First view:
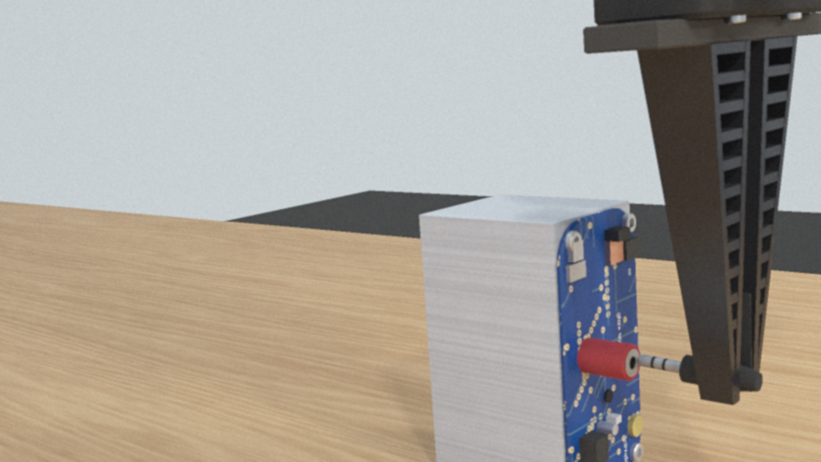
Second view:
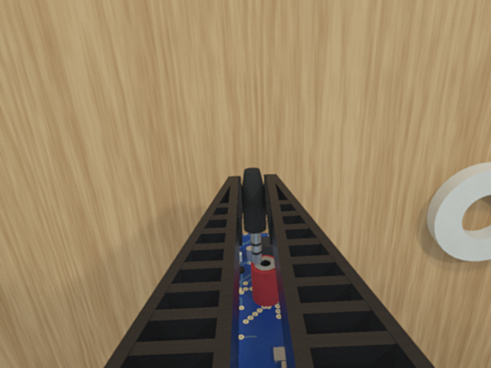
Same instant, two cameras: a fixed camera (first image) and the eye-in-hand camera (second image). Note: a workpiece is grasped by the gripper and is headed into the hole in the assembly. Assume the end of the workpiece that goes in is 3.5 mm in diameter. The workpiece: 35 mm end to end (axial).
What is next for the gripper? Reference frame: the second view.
Move the workpiece 3 mm right. Then guide it straight in.
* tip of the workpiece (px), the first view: x=639, y=359
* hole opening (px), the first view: x=632, y=362
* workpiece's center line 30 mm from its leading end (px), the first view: x=741, y=378
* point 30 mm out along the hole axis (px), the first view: x=733, y=379
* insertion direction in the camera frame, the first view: [-0.75, -0.06, 0.66]
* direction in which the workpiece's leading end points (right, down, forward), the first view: [-0.75, -0.08, 0.66]
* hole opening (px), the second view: x=265, y=263
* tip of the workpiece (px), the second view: x=257, y=262
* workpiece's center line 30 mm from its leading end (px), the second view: x=252, y=184
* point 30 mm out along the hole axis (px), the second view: x=262, y=186
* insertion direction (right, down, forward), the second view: [0.06, 0.91, 0.41]
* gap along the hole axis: 1 mm
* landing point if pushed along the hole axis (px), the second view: x=257, y=264
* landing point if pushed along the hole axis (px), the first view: x=637, y=359
